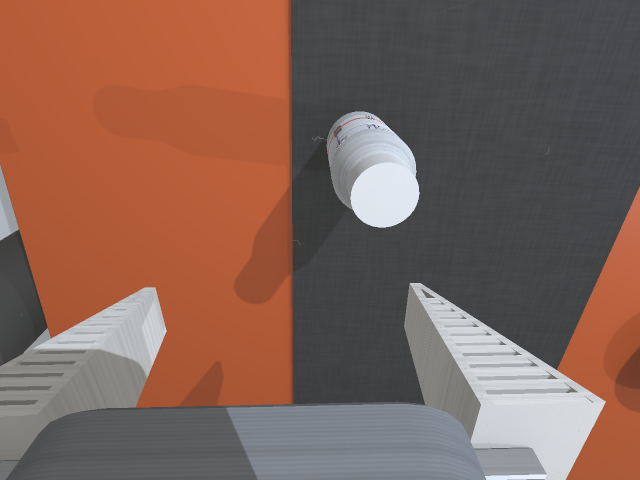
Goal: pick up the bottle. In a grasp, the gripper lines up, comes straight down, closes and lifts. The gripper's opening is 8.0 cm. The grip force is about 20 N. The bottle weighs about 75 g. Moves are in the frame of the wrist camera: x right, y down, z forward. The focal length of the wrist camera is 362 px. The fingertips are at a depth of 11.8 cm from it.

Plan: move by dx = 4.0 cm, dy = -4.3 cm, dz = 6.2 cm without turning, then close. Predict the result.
It's held firmly, and lifts cleanly.

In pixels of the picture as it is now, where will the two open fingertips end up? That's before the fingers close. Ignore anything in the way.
(296, 199) and (457, 197)
